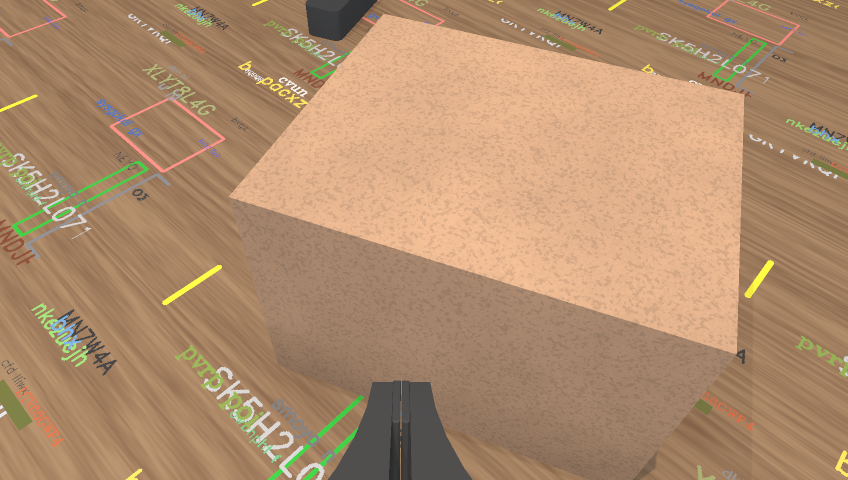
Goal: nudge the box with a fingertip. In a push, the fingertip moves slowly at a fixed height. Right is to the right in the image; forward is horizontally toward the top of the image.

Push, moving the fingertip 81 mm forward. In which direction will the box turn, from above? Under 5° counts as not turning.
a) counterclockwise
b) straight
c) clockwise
c
